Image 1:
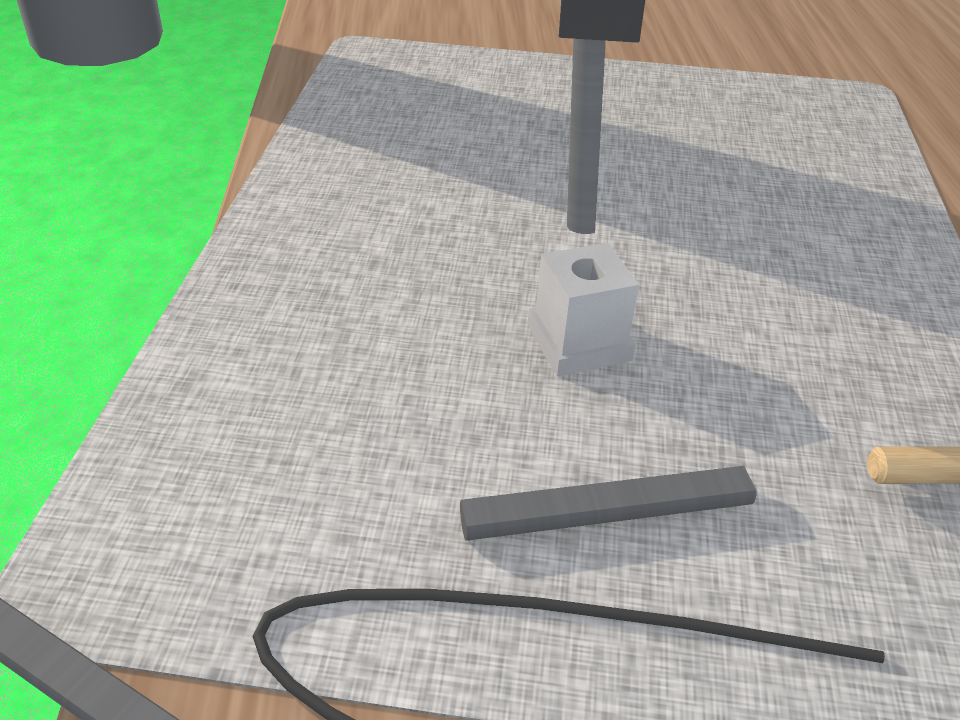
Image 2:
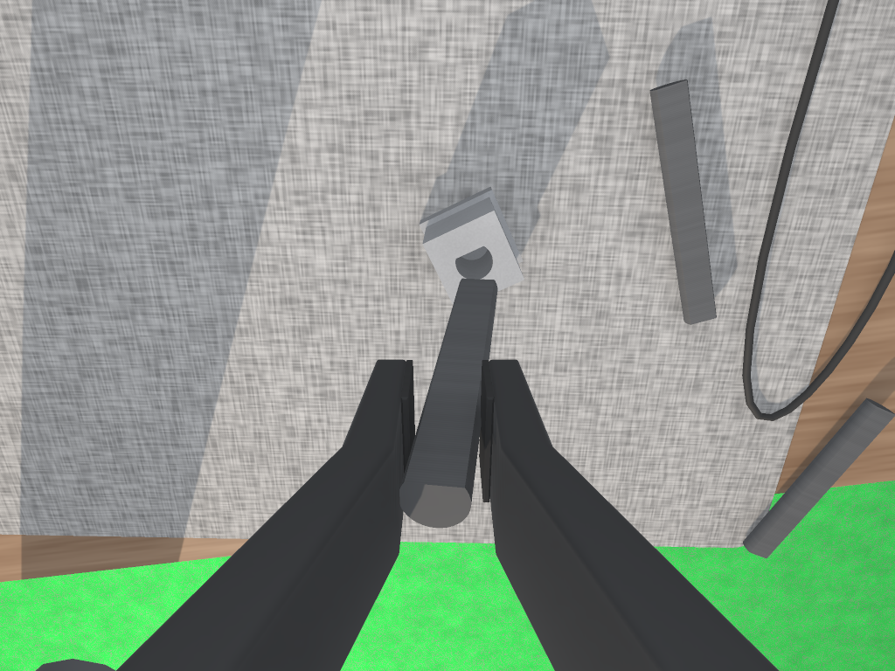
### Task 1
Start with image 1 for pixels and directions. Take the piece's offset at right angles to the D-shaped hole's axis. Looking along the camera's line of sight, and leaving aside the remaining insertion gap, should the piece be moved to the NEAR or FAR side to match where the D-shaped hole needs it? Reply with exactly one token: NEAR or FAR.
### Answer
FAR
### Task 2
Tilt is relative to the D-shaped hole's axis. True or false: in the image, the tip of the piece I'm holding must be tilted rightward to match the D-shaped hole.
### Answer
False
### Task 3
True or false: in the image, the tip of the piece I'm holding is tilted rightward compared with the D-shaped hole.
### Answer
True
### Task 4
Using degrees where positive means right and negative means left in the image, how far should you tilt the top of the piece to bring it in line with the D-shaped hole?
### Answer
4.4°
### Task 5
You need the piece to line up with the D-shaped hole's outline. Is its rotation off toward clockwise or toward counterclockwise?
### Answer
It's off toward clockwise.
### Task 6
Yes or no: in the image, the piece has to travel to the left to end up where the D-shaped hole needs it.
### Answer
No
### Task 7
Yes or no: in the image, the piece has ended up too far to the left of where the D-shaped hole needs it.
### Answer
Yes
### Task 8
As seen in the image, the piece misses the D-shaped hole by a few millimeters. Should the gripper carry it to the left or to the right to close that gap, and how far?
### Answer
To the right, 3.6 mm
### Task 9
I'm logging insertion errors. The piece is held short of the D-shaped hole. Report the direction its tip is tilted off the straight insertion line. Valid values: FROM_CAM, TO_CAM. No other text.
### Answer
TO_CAM
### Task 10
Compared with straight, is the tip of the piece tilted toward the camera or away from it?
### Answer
The tip is tilted 6.6° toward the camera.
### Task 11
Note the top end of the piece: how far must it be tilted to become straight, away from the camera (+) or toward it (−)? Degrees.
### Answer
-6.6°
